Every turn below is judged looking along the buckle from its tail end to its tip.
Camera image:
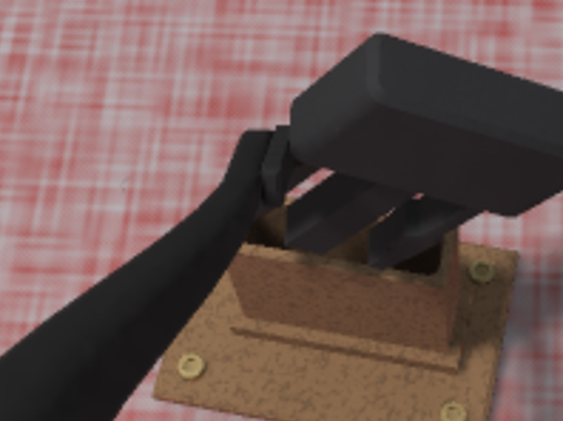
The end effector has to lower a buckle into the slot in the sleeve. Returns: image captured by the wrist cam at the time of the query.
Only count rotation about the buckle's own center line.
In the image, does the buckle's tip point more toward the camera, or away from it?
away
